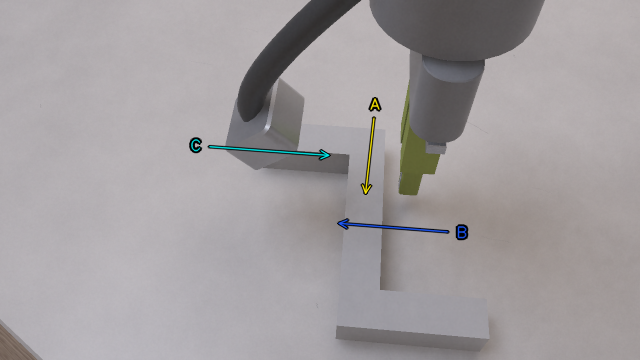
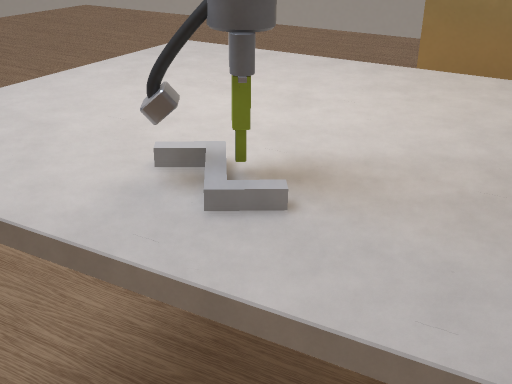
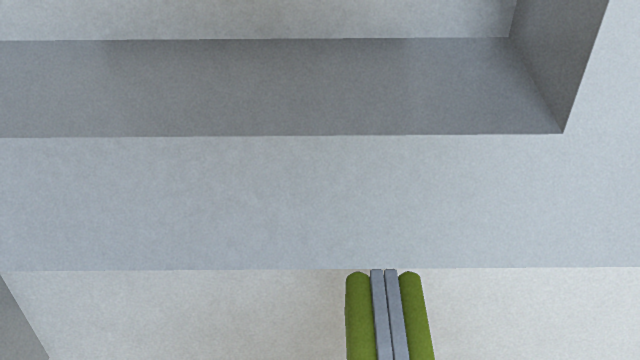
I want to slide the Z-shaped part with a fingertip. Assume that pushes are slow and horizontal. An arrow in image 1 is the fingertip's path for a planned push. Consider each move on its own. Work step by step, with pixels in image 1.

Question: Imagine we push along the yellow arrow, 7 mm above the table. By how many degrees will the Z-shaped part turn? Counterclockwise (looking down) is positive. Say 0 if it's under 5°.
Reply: Center of mass: [362, 226]
Path: [373, 117] to [365, 193]
The line of the push goes through the center of mass.
That leaves almost no lever to turn it.
Answer: 0

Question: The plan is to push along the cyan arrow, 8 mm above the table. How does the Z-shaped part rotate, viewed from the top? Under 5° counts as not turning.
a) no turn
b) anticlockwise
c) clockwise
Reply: Center of mass: [362, 226]
Path: [209, 146] to [328, 155]
Looking along the push, its line passes 54 mm left of the center of mass.
Pushing on the left turns it clockwise.
Answer: c
